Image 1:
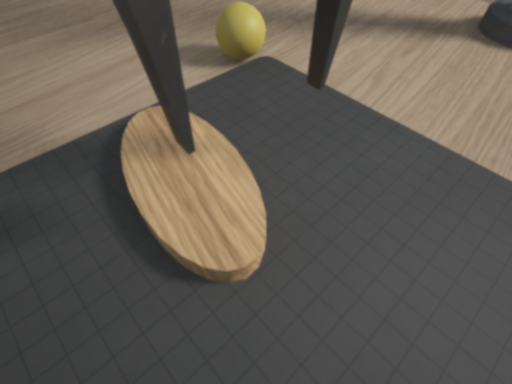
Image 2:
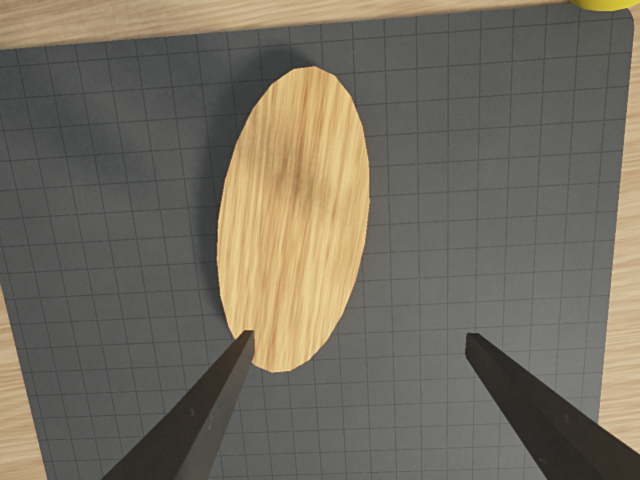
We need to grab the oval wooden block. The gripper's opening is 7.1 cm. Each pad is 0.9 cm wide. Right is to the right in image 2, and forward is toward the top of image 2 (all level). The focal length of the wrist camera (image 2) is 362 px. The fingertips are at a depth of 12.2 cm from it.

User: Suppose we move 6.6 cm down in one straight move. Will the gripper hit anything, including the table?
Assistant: Yes.

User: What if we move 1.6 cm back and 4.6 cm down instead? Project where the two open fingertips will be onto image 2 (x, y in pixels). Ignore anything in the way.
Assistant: (275, 327) and (427, 329)

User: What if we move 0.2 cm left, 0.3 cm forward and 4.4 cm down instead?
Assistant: (269, 290) and (425, 291)

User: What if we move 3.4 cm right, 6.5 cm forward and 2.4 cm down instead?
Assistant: (354, 148) and (550, 147)
